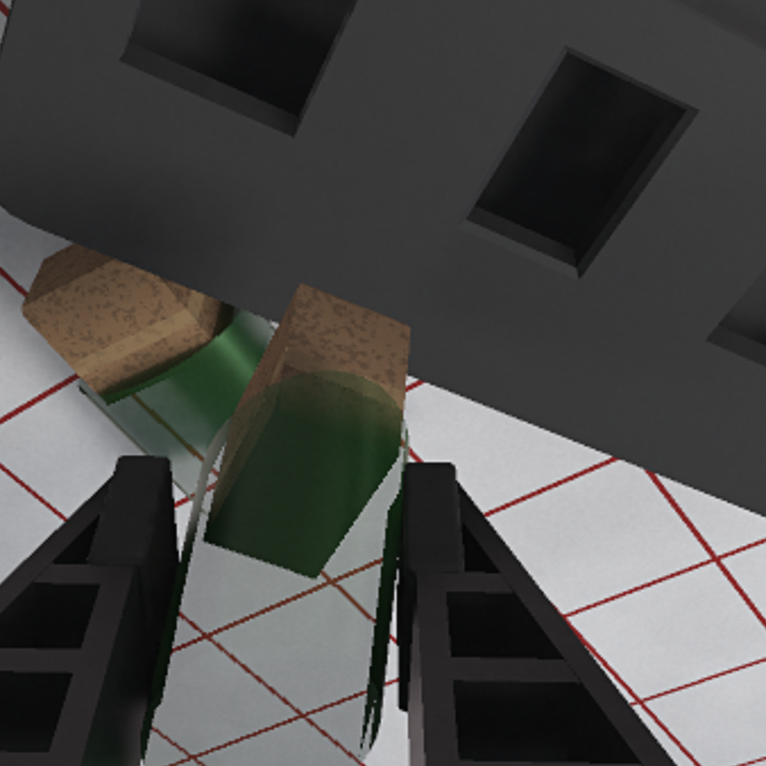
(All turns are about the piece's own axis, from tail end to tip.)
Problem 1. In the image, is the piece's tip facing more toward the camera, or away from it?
away

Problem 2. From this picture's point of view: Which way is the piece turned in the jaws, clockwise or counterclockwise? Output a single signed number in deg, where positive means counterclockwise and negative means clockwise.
-23

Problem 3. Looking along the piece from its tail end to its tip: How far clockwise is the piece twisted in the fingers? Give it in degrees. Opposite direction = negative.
+23

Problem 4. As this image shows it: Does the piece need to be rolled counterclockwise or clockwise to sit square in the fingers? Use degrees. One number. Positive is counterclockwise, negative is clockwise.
+23
